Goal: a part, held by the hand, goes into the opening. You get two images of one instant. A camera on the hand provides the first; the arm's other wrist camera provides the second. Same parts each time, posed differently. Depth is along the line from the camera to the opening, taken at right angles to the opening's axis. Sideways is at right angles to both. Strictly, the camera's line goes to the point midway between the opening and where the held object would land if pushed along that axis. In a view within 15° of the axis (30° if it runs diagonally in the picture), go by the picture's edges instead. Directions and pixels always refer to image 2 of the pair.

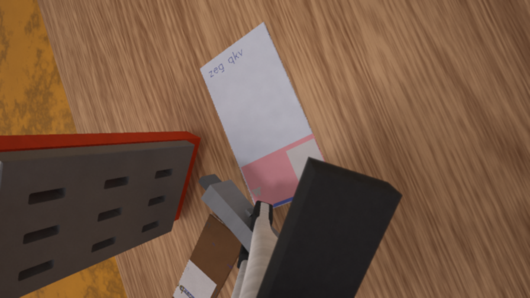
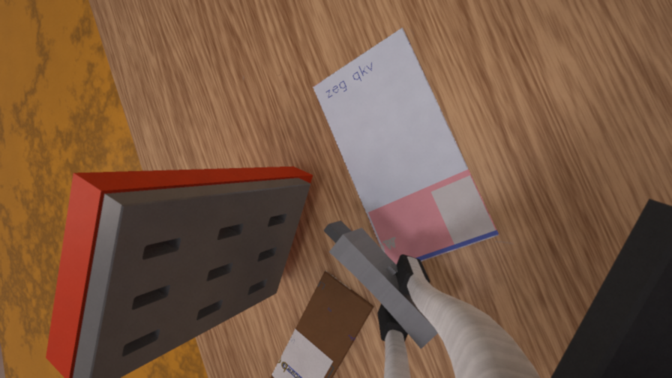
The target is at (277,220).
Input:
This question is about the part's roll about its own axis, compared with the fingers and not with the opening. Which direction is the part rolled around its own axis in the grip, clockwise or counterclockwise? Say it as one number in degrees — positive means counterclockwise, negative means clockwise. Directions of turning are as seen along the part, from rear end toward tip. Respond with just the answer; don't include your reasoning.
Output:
0

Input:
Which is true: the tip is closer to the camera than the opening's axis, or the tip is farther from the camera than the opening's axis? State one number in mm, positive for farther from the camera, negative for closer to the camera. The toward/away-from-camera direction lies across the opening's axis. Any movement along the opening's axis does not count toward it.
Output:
6
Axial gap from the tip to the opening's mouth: 21 mm

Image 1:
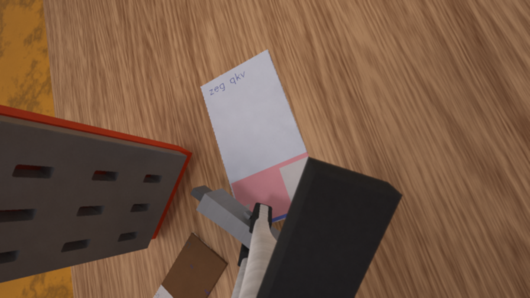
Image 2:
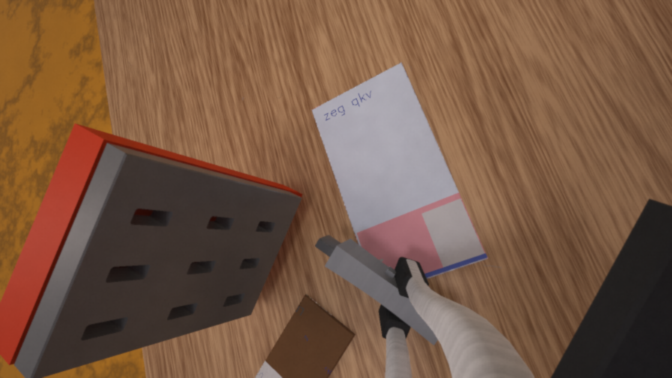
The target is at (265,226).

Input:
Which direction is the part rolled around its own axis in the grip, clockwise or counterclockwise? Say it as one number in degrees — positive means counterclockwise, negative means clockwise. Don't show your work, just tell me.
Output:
-5

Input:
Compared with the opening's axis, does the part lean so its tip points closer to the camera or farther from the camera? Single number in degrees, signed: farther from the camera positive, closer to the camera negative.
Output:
-8

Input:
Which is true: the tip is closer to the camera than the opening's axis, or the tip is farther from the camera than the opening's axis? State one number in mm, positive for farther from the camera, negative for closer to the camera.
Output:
10
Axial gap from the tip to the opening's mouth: 21 mm

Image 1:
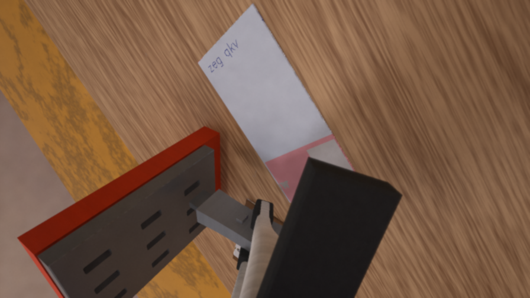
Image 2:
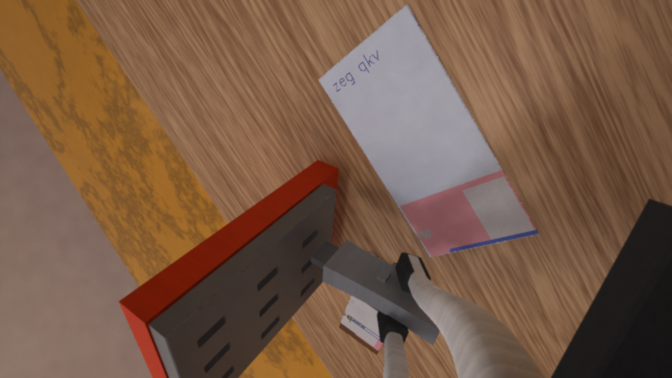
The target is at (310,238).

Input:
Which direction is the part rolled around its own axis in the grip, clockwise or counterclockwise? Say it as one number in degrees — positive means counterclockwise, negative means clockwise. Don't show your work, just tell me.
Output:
27

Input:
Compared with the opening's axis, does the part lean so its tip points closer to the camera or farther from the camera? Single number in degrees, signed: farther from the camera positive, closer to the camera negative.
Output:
0

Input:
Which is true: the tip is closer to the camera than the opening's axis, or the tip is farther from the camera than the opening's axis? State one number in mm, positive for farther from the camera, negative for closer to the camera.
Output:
-2
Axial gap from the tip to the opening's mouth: 7 mm
